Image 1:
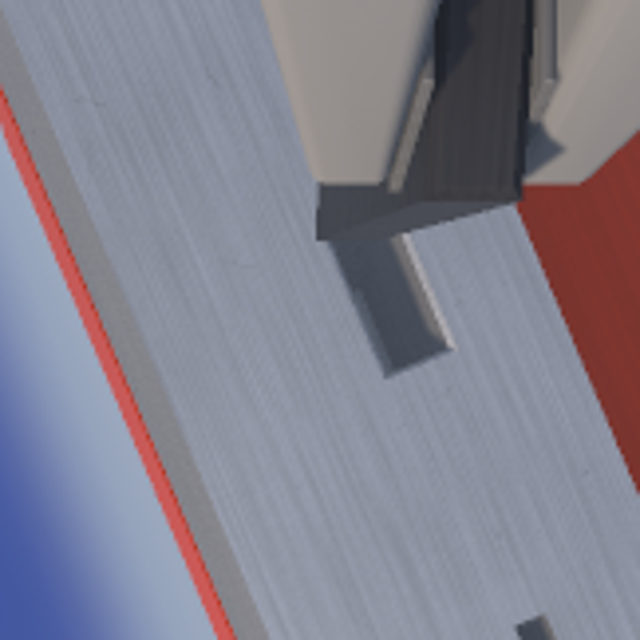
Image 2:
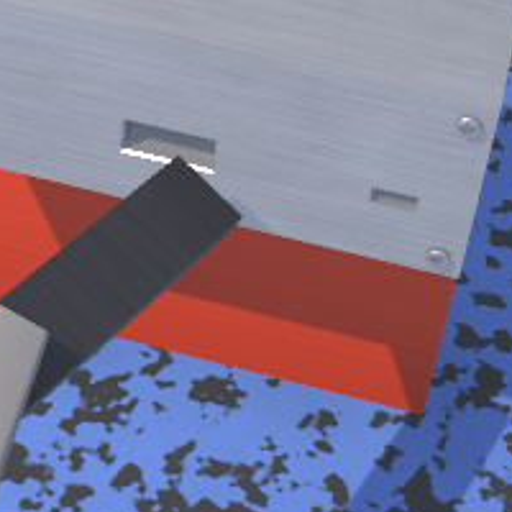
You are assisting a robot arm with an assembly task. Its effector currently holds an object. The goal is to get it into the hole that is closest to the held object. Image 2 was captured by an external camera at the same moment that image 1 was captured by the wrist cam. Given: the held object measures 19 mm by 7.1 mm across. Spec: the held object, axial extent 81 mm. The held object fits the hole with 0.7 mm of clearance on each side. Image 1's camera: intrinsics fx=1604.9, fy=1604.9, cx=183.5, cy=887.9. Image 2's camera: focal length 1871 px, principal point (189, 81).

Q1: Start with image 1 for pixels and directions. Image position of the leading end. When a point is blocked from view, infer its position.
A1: (348, 154)
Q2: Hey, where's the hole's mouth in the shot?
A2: (387, 284)
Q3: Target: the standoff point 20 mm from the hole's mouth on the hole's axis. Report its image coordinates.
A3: (409, 217)
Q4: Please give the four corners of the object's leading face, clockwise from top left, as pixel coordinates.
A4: (328, 72), (373, 72), (367, 233), (323, 233)
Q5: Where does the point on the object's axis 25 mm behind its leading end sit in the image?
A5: (376, 132)
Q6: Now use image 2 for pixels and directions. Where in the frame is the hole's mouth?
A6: (168, 146)
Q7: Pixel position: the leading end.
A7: (205, 193)
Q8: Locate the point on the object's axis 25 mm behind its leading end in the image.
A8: (140, 248)
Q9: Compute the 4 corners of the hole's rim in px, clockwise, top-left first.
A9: (125, 121), (215, 142), (211, 171), (123, 150)
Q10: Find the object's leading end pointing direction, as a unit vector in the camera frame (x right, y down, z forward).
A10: [0.54, -0.41, 0.74]
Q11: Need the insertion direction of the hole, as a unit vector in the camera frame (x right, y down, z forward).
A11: [0.25, -0.61, 0.75]
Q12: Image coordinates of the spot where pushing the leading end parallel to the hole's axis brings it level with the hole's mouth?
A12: (221, 152)
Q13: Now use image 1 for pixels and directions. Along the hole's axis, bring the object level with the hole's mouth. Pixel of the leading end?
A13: (336, 203)
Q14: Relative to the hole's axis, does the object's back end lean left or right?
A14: right
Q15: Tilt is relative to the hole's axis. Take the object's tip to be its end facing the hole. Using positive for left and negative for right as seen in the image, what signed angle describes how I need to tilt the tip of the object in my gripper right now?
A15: -6°
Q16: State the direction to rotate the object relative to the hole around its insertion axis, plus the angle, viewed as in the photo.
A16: counterclockwise, 23°
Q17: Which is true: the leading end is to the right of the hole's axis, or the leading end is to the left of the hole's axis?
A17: left
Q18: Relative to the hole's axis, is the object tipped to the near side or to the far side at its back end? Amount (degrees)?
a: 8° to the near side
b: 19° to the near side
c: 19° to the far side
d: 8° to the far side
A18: b
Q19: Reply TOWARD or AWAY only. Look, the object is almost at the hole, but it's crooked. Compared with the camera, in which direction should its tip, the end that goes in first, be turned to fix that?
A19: TOWARD
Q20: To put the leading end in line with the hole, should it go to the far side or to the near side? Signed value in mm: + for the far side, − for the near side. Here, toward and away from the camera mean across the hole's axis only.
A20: -8.0
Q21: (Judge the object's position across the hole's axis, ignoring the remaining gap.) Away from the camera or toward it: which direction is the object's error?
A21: Away from the camera.
